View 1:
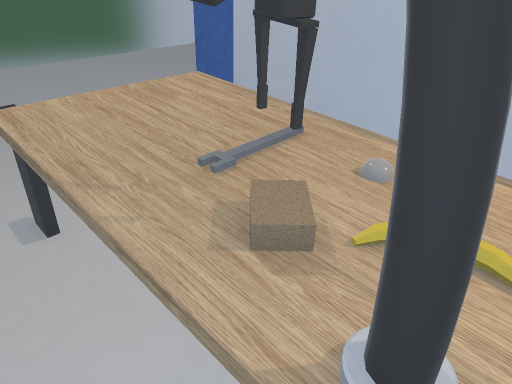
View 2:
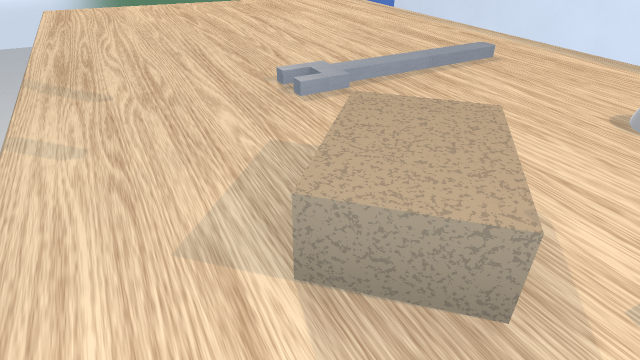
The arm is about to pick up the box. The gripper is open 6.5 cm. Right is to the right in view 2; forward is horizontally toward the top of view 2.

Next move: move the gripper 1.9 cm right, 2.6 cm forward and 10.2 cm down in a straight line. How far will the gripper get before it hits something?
About 10.1 cm
